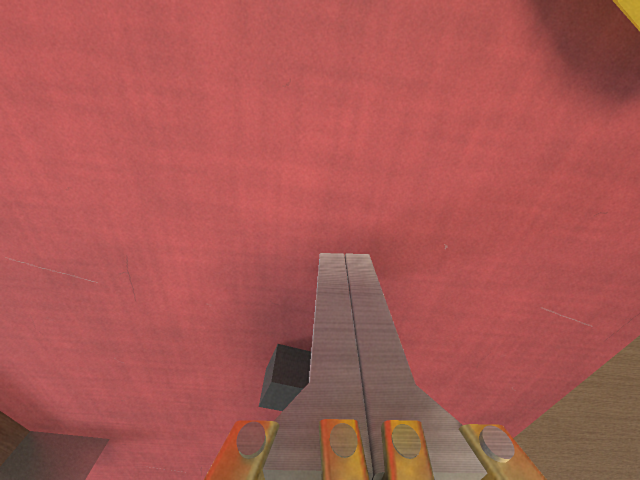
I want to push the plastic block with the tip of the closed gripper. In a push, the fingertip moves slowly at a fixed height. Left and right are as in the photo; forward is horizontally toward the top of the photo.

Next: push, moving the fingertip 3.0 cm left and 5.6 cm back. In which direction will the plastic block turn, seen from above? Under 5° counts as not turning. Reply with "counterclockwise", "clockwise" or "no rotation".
counterclockwise

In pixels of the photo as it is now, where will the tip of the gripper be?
[278, 362]

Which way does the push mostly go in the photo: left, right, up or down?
down
